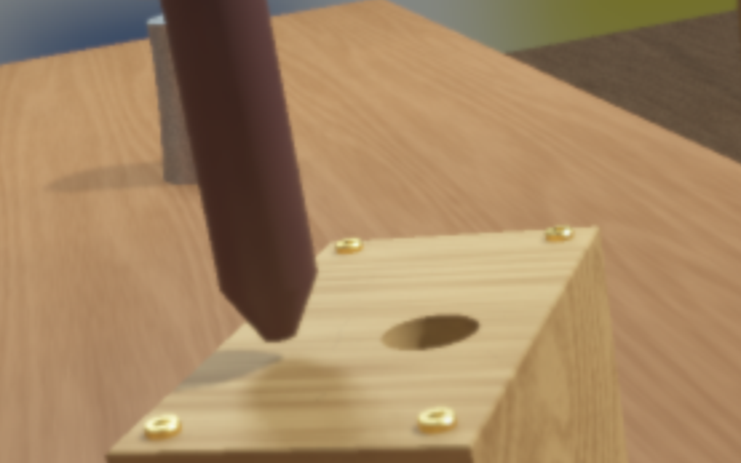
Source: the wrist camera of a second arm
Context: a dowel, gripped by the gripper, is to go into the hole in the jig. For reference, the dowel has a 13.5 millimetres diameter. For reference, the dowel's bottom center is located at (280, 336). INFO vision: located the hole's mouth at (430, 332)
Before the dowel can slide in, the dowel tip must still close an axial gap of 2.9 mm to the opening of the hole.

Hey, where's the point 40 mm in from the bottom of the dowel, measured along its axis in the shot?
(223, 48)

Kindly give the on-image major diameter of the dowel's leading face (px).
34 px

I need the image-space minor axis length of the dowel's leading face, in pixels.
10 px

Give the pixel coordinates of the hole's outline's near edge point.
(435, 348)

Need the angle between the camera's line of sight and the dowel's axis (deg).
72.8 degrees

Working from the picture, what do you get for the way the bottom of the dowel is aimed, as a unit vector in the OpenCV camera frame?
[0.15, 0.95, 0.27]

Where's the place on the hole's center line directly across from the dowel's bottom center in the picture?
(427, 312)

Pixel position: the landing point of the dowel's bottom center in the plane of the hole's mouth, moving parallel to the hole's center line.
(283, 356)

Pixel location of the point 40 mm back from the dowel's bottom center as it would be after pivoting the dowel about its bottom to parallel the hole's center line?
(226, 49)

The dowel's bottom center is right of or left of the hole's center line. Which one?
Left

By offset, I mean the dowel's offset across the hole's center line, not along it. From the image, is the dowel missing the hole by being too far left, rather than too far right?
Yes

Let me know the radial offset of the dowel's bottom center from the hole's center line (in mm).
20.4 mm

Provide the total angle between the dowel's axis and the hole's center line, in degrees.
1.5 degrees
